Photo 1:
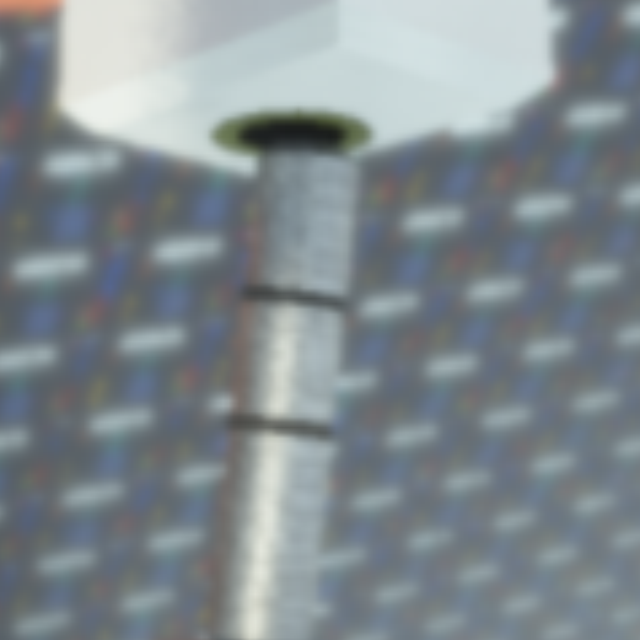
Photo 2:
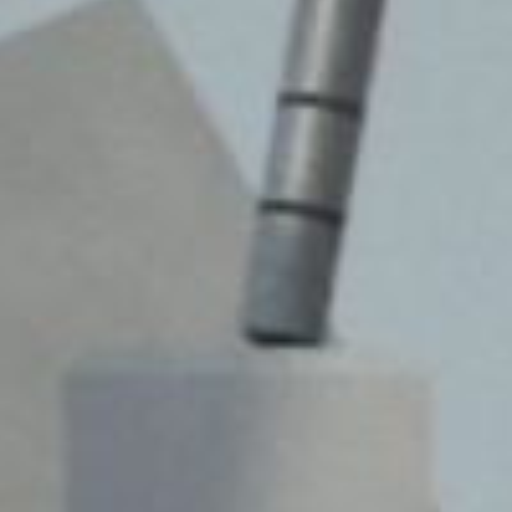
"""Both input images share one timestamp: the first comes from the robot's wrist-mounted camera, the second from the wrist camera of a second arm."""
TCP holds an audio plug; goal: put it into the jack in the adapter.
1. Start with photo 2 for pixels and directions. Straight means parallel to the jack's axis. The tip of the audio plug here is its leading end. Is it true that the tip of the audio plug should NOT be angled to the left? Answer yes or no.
yes
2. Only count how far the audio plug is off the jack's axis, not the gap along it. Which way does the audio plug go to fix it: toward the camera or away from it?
Toward the camera, 1 mm.
